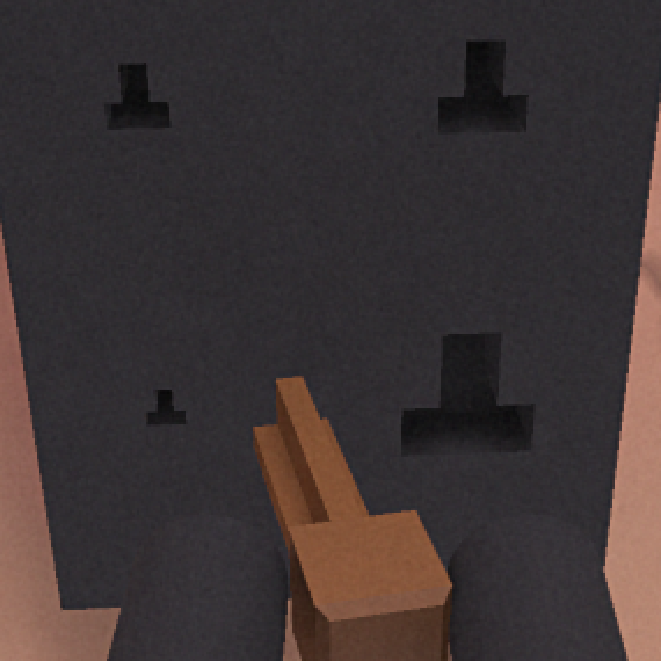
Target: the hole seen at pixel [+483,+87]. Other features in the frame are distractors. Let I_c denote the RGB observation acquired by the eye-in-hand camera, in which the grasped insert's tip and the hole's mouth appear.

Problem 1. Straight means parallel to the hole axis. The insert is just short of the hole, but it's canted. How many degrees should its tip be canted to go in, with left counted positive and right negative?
-8°

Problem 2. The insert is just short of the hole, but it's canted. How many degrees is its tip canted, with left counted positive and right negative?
+8°

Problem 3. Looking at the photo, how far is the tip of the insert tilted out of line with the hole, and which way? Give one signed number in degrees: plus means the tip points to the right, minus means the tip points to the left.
-8°

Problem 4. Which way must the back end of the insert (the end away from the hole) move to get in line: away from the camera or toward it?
Toward it

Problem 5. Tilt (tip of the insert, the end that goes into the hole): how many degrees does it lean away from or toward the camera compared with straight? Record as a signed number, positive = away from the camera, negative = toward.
-3°

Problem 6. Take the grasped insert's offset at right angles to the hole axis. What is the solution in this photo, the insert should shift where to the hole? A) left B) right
B

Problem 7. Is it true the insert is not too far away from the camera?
No
